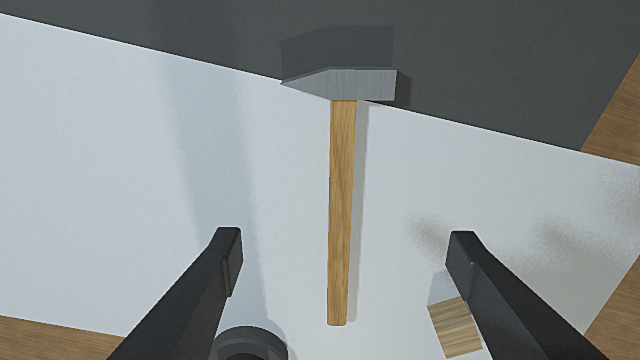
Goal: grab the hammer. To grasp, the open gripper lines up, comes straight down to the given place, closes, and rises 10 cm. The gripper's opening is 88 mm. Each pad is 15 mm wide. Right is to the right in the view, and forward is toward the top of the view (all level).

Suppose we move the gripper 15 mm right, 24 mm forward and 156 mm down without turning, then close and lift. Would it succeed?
Yes.
